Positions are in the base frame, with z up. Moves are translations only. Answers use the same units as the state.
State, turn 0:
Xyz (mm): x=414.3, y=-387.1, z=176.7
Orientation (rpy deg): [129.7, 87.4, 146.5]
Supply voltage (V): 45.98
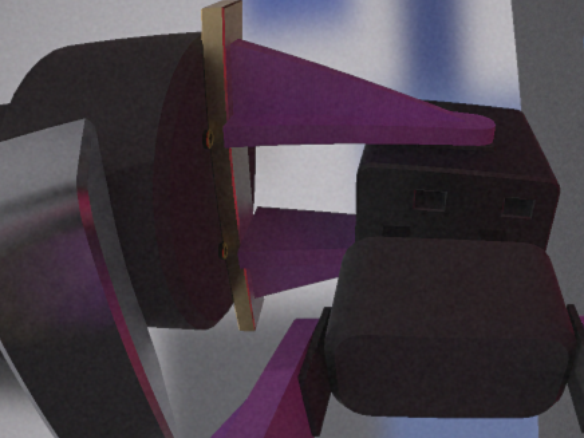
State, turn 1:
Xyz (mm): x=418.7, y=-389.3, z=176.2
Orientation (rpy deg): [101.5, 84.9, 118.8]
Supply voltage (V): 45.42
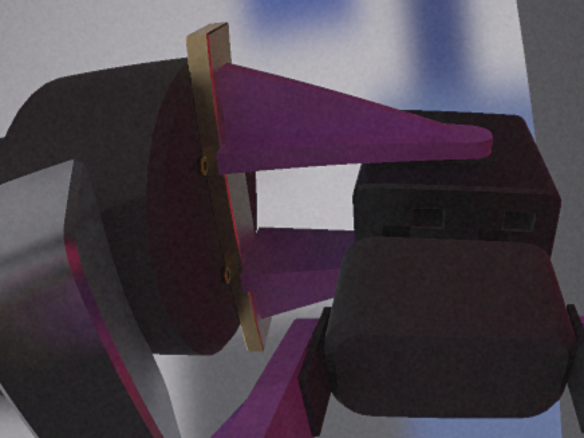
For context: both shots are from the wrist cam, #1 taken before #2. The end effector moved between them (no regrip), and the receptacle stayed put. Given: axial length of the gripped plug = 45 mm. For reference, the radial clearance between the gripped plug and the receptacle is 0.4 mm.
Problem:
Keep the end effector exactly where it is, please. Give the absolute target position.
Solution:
x=418.7, y=-389.3, z=176.2
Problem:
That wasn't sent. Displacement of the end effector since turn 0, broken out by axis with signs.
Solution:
x=4.4, y=-2.2, z=-0.5
